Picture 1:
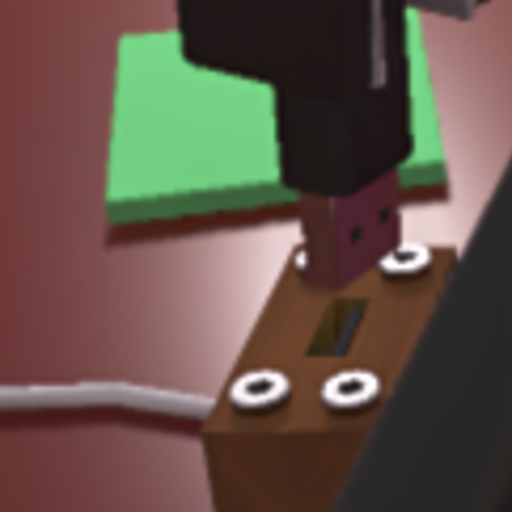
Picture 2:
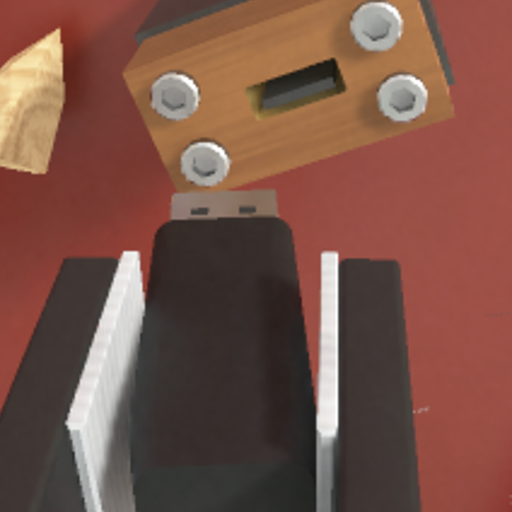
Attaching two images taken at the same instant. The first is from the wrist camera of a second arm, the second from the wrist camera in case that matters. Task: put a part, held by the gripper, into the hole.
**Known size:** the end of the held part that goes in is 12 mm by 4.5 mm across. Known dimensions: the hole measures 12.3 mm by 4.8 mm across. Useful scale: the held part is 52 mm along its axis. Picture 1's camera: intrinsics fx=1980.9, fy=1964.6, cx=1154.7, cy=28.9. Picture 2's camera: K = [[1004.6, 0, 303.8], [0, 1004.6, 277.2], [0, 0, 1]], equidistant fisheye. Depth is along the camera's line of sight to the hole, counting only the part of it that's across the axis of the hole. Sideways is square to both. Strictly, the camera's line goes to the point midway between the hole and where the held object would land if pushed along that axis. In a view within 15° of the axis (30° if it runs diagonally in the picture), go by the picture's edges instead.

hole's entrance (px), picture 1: (338, 326)
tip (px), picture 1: (355, 266)
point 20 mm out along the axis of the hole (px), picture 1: (320, 186)
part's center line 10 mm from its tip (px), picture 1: (349, 186)
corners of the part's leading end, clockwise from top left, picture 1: (304, 286), (369, 241), (404, 248), (340, 293)
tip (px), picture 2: (224, 208)
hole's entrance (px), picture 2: (295, 89)
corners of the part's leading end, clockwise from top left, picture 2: (171, 192), (275, 188), (276, 223), (174, 227)
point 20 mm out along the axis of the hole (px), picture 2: (285, 151)
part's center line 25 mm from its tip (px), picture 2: (224, 317)
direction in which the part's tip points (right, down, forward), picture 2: [-0.07, -0.47, 0.88]
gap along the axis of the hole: 15.6 mm
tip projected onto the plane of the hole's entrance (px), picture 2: (238, 154)
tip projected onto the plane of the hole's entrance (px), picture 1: (368, 377)
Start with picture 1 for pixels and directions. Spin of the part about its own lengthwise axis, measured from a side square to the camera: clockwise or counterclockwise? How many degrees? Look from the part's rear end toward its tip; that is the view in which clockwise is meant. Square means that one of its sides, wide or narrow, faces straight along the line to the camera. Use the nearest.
36° clockwise
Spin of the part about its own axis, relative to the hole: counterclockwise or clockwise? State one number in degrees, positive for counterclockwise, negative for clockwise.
-20
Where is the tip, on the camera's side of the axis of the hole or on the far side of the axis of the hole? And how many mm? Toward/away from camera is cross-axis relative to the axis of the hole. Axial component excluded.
11.5 mm to the camera's side
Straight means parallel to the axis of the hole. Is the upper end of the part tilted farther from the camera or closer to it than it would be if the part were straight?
farther
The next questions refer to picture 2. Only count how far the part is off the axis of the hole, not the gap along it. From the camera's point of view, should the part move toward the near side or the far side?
Toward the near side.
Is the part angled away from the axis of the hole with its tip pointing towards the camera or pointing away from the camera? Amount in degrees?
3° away
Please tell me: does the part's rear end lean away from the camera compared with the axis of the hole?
no
